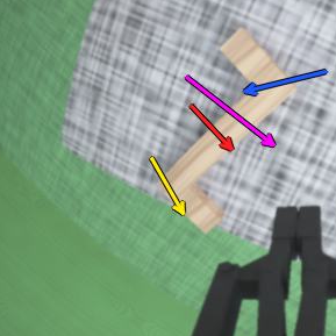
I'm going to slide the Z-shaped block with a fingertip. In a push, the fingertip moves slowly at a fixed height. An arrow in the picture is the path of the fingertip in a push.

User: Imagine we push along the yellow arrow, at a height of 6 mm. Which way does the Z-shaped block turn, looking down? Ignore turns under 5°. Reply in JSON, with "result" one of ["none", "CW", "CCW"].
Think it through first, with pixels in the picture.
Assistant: The push goes from (151, 158) to (182, 212).
In the picture, it goes mostly down.
The center of mass is at (220, 138).
The push's line passes left of the center of mass.
Pushing down, left of the center of mass, turns it counterclockwise.
Answer: {"result": "CCW"}
